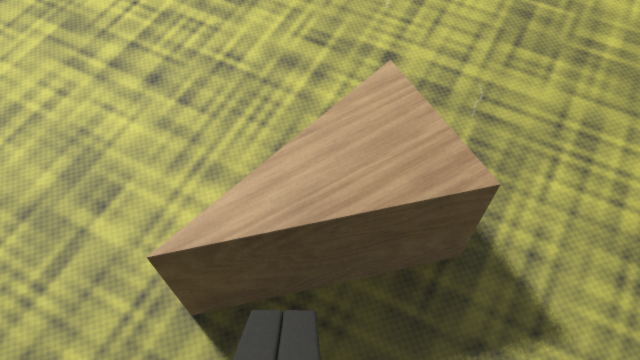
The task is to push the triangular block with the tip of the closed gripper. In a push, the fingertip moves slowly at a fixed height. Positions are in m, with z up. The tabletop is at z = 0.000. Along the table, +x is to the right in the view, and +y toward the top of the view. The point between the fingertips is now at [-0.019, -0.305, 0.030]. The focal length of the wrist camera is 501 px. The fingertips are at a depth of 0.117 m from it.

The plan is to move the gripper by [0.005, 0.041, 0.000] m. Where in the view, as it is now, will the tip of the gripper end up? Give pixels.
[308, 187]

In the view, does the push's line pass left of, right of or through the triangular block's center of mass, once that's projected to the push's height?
Left of it

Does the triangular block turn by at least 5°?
Yes

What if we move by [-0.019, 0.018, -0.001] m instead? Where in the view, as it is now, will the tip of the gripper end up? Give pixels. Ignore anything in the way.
[213, 267]

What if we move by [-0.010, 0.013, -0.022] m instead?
[257, 312]

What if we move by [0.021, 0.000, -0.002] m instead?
[374, 339]
